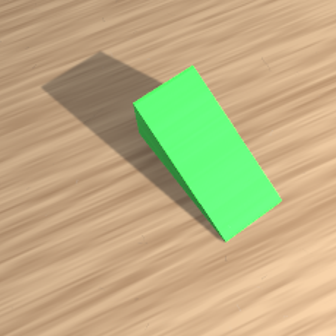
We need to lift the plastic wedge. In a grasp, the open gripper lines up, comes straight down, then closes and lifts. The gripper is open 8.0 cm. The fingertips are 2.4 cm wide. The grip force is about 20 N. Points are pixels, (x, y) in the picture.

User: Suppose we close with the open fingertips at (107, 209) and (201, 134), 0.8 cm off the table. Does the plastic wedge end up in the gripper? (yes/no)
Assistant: no
